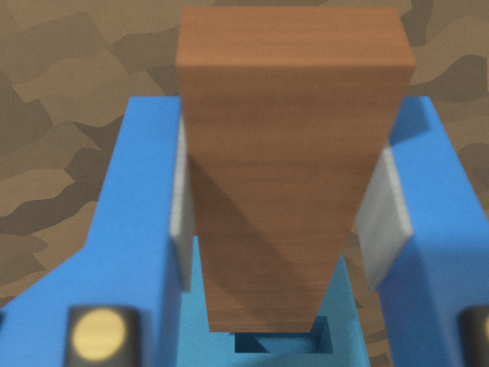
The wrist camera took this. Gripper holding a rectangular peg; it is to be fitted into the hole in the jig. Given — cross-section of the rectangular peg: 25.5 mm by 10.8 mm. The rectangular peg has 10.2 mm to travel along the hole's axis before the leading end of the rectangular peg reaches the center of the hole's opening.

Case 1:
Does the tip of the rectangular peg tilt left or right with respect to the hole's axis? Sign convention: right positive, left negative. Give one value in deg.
-1.3
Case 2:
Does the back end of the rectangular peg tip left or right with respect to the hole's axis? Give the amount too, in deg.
1.3 degrees right
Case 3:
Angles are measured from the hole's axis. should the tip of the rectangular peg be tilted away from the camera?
no
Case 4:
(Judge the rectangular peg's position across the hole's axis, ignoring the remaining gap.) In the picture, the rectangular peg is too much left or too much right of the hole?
Too much left
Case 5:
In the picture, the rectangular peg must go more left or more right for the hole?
More right
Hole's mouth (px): (282, 333)
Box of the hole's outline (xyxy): [234, 315, 333, 353]
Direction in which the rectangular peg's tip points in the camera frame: [0.00, 0.59, 0.81]
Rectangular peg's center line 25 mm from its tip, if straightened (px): (264, 246)
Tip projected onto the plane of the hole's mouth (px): (256, 333)
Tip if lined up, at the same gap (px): (285, 312)
